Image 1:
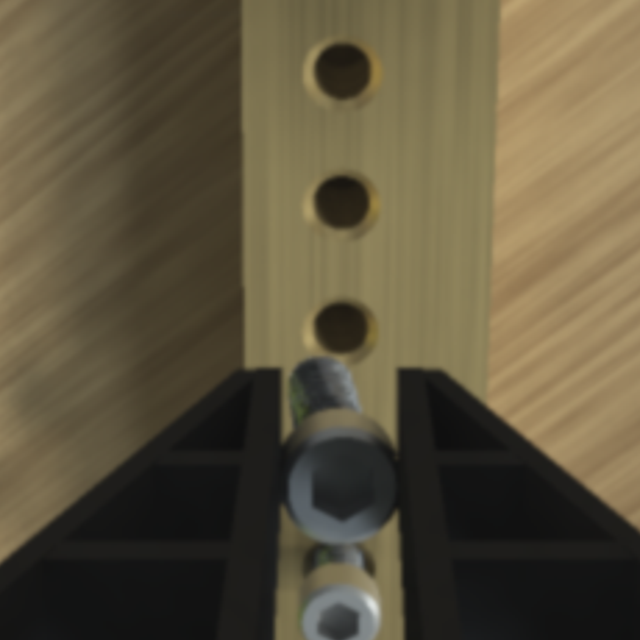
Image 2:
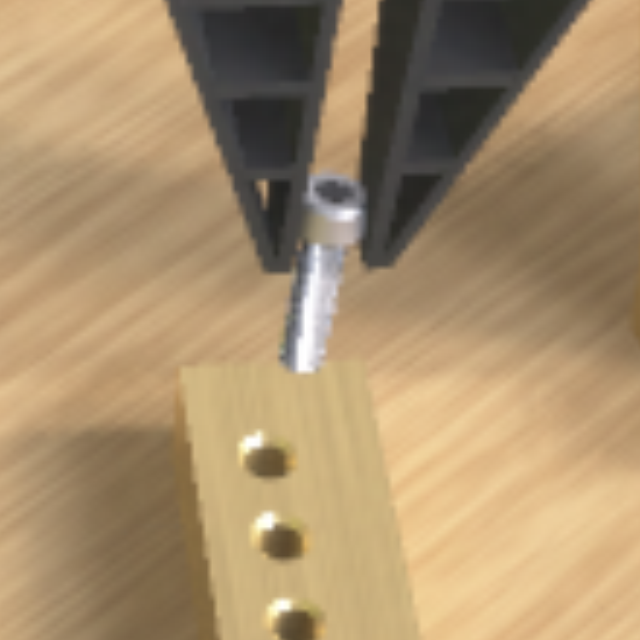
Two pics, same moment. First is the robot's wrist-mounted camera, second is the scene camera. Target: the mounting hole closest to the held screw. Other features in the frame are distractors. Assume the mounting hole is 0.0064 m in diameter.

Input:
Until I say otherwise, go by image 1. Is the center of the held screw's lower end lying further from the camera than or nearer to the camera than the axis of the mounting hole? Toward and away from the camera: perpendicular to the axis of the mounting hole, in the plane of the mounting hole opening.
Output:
Further
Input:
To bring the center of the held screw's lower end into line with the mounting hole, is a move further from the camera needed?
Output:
No
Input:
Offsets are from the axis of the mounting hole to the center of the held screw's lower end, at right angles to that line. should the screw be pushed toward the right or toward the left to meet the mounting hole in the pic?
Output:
toward the right
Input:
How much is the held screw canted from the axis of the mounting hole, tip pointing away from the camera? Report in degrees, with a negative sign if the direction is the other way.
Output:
8.3
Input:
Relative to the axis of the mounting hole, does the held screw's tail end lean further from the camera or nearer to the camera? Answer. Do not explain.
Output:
Nearer
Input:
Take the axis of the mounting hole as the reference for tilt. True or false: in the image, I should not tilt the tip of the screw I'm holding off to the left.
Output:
True
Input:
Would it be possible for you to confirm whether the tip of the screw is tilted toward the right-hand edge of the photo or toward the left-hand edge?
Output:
It is tilted toward the left-hand edge.
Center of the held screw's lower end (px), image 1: (319,385)
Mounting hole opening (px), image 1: (341,205)
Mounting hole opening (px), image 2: (281,537)
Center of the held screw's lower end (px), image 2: (300,360)
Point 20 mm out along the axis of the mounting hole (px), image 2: (295,446)
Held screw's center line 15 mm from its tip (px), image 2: (318,270)
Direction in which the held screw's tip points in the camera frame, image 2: [-0.04, 0.75, 0.66]
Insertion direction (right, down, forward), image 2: [0.03, 0.65, 0.76]
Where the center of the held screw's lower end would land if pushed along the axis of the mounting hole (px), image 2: (270,554)
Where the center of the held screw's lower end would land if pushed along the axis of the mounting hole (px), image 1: (323,231)
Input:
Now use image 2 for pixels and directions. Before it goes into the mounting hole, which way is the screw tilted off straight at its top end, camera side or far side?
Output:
Far side
